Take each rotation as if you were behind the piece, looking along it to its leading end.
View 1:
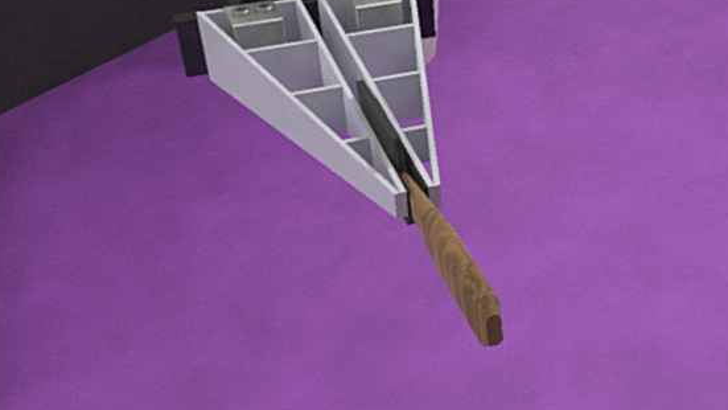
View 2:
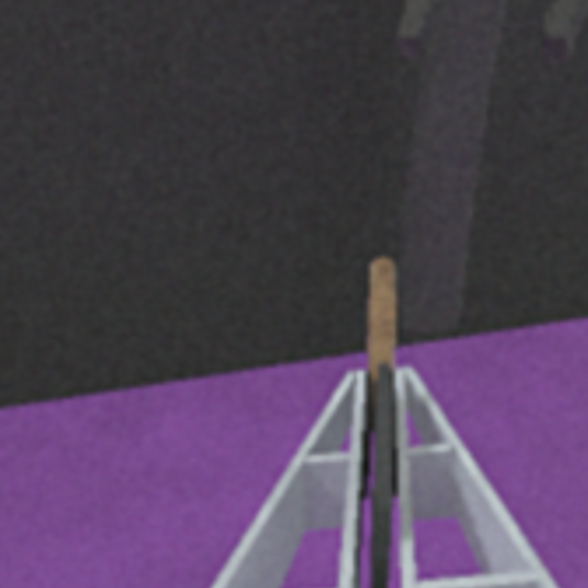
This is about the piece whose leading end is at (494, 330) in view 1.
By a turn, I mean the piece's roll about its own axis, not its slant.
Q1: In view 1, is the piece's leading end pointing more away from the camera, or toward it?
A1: Toward

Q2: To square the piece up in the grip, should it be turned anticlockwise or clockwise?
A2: Anticlockwise
